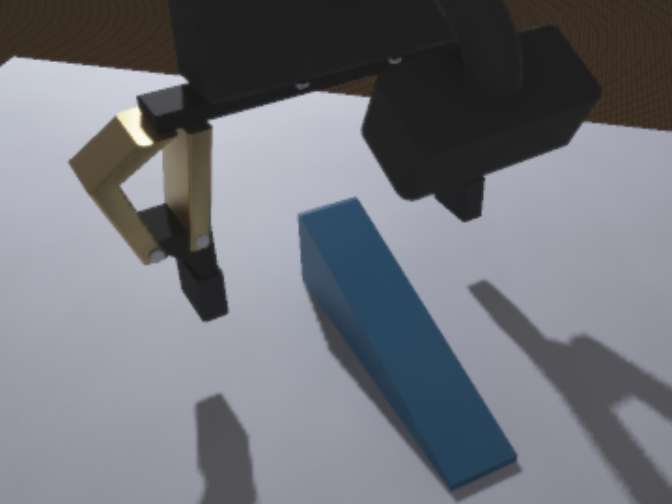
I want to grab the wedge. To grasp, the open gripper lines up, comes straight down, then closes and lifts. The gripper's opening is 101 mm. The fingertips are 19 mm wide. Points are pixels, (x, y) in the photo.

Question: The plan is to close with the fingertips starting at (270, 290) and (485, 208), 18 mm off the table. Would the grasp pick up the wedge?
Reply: Yes.
